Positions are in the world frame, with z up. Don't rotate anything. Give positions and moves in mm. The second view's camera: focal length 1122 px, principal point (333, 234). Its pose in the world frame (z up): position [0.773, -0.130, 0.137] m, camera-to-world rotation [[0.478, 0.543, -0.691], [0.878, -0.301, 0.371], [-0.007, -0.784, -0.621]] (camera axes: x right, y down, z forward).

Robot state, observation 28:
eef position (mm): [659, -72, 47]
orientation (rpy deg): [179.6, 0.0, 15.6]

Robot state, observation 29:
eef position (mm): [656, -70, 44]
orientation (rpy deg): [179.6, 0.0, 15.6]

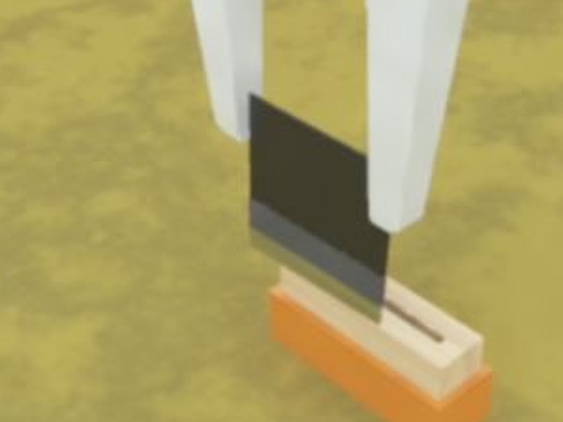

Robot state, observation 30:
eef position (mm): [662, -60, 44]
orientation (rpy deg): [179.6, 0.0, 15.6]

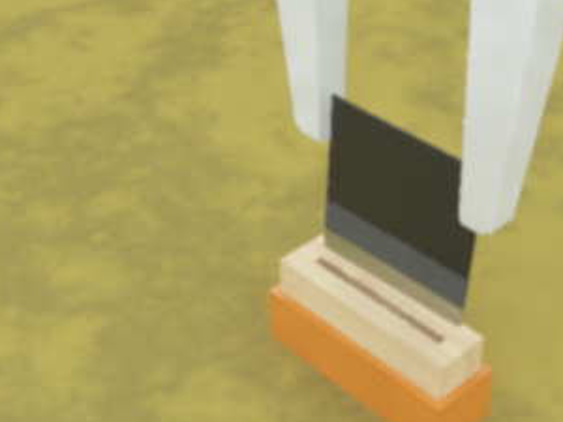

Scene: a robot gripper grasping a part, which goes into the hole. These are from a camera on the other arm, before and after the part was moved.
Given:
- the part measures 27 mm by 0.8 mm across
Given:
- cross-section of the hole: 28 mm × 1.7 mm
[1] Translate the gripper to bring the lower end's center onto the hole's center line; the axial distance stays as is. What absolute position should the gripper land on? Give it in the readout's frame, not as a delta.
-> [659, -61, 44]
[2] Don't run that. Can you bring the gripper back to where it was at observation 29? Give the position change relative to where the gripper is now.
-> [-6, -10, 0]
